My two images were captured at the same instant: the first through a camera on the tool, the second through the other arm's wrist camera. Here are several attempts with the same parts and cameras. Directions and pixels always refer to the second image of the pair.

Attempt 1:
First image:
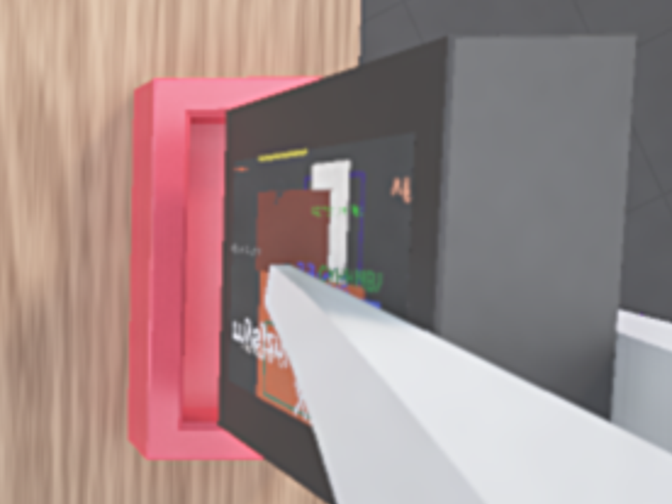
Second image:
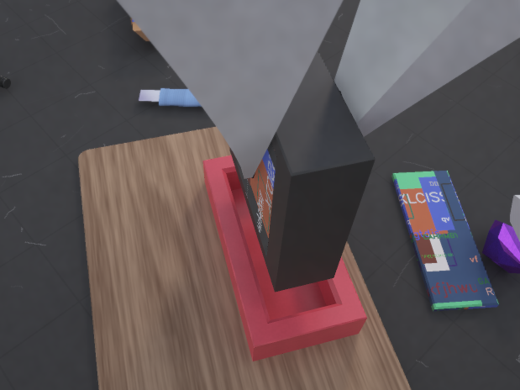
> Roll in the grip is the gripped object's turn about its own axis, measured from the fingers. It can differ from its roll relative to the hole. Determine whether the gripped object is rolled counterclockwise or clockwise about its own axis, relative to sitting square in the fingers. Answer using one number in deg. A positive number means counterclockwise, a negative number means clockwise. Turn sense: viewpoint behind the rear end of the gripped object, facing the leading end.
0
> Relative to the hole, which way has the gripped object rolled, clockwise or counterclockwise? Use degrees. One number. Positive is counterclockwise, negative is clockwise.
0
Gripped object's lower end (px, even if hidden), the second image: (277, 209)

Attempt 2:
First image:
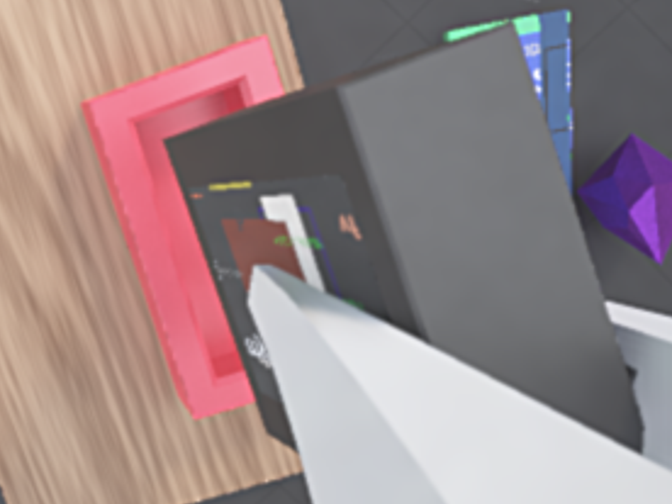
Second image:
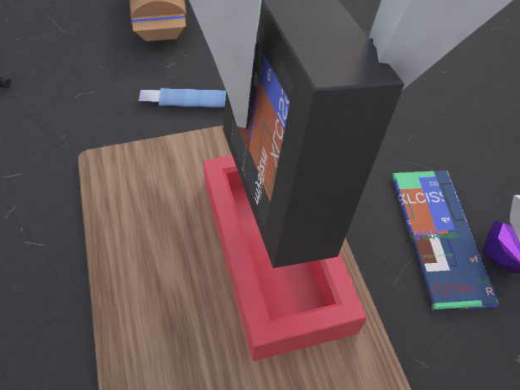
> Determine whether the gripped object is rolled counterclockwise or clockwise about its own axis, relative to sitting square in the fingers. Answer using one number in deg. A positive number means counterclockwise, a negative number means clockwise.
+21
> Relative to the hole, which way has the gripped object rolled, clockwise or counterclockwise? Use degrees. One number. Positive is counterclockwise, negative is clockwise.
0
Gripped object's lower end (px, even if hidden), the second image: (274, 188)

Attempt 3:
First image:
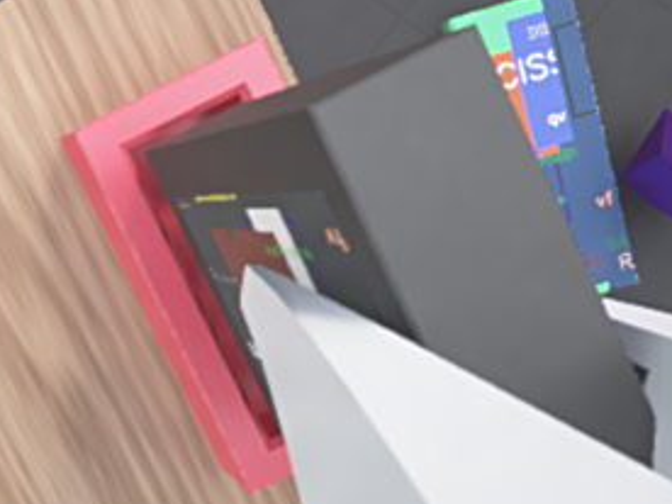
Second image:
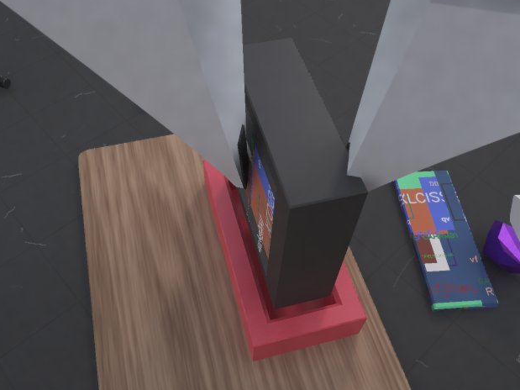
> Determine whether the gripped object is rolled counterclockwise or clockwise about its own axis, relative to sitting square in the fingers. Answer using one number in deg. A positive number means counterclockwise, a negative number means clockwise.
+27
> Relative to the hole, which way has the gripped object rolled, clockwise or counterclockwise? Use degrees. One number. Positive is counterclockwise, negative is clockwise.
0
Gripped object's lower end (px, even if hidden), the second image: (276, 228)

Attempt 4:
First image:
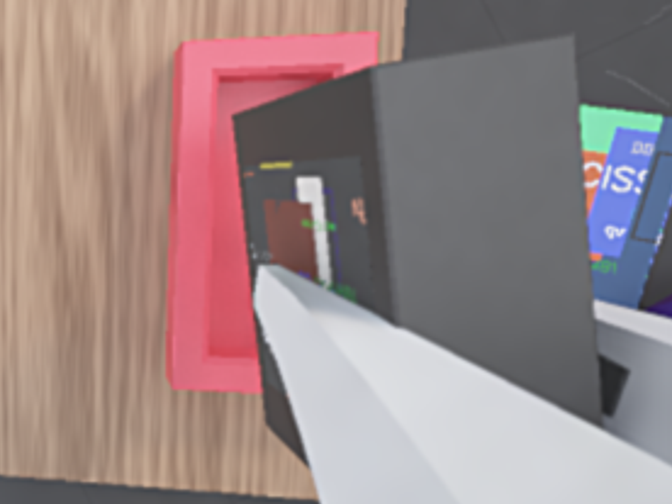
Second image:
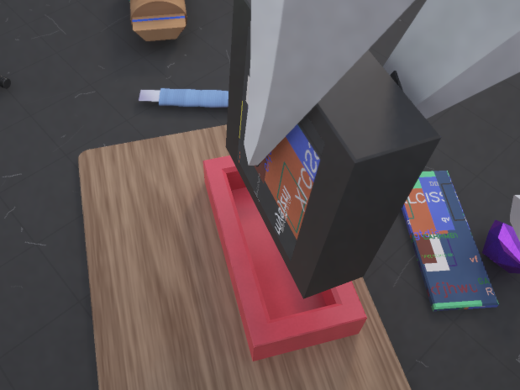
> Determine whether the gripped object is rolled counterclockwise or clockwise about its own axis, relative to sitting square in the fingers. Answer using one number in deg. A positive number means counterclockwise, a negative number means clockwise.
+8
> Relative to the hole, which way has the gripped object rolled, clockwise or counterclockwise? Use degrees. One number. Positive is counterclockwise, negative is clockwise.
+8
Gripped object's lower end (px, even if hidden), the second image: (288, 207)

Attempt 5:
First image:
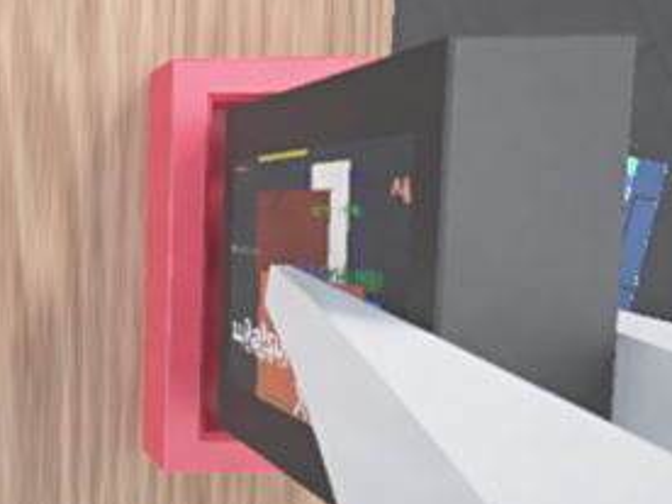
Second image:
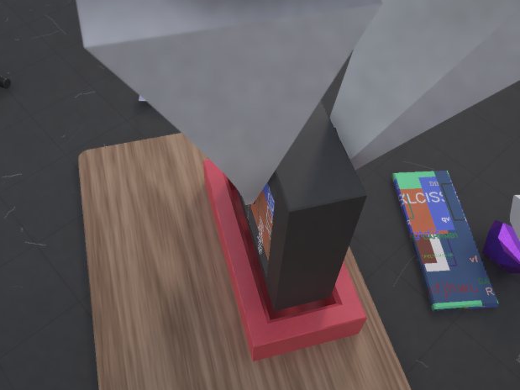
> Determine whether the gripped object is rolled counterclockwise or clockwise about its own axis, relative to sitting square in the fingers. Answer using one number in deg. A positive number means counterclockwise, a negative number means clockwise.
0
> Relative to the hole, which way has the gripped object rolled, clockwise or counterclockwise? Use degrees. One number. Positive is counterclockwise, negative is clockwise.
0
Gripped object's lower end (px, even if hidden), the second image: (276, 230)

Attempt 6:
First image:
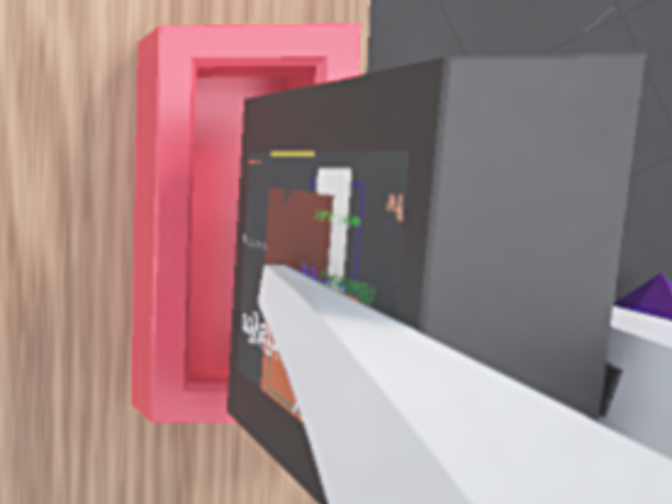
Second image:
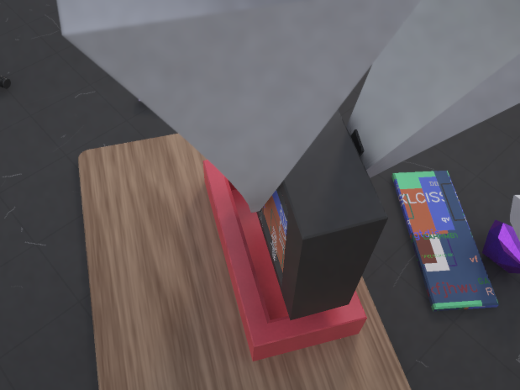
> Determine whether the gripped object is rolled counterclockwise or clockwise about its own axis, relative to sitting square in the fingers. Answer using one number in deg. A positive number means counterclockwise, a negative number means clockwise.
0
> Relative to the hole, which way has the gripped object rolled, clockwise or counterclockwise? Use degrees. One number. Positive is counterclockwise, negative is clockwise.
0
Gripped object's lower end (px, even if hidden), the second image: (291, 232)
